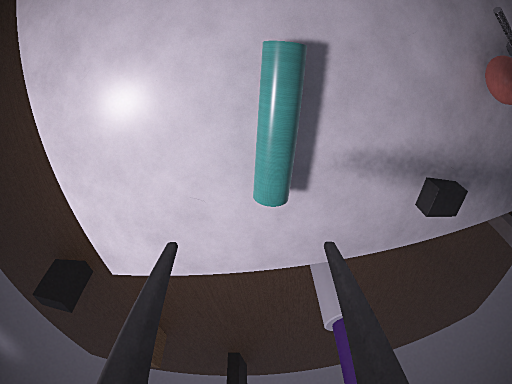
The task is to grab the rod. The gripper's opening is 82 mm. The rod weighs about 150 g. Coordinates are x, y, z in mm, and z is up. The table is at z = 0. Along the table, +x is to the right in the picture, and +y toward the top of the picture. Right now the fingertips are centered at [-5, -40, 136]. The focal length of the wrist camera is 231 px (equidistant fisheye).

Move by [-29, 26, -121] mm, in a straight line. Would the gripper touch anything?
Yes

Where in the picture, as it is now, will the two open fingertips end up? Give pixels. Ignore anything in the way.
[178, 135] and [263, 134]

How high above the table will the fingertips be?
15 mm
